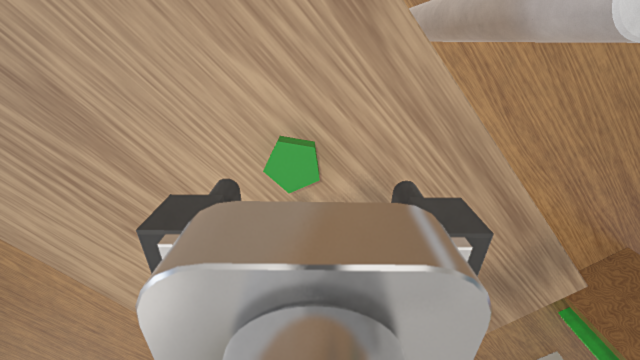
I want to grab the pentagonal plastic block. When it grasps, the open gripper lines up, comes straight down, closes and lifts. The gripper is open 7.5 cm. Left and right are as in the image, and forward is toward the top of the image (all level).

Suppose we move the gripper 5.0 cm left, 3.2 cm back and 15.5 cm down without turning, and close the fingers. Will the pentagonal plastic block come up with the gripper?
No.

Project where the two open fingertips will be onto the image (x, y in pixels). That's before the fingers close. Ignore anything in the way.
(235, 148) and (306, 149)

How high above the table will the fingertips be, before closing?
0.8 cm

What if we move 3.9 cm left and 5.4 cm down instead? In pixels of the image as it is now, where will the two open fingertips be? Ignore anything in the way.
(203, 156) and (315, 157)

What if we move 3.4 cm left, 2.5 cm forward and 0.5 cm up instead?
(154, 154) and (324, 156)

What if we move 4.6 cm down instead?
(259, 160) and (374, 162)

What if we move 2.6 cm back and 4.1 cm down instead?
(261, 199) and (372, 200)
